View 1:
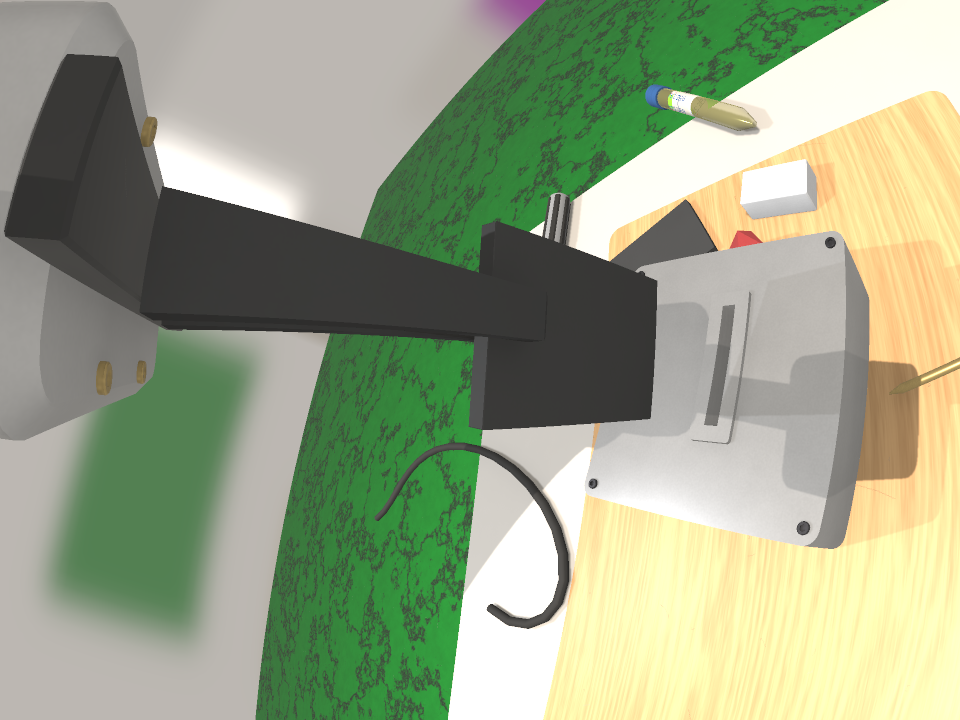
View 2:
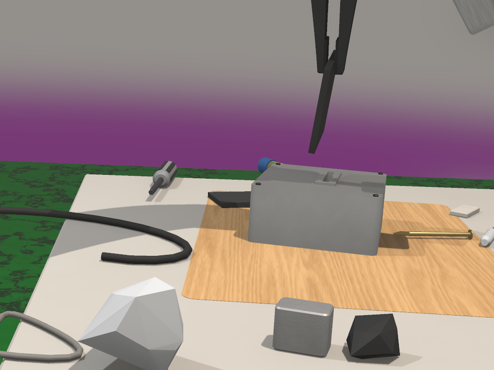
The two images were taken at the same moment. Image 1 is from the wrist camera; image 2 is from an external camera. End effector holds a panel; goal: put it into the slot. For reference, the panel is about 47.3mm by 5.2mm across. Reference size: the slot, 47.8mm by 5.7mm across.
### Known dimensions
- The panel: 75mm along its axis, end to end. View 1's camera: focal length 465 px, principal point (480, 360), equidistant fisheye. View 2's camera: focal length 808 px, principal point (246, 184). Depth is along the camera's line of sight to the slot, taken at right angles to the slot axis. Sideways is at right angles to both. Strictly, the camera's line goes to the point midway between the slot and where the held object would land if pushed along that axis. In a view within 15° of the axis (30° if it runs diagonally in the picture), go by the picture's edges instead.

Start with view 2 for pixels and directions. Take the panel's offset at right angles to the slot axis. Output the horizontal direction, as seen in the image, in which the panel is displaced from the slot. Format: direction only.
left
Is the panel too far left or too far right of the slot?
left
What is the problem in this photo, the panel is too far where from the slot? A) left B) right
A
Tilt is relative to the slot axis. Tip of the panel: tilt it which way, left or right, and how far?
6° to the right
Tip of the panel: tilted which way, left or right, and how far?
6° to the left
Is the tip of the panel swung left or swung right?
It's swung left.
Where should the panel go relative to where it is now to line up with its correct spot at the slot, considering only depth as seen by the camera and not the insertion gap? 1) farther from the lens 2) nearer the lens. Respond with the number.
1
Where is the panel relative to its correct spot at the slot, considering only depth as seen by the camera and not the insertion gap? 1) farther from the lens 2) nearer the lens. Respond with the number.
2
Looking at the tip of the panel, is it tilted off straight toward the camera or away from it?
Away
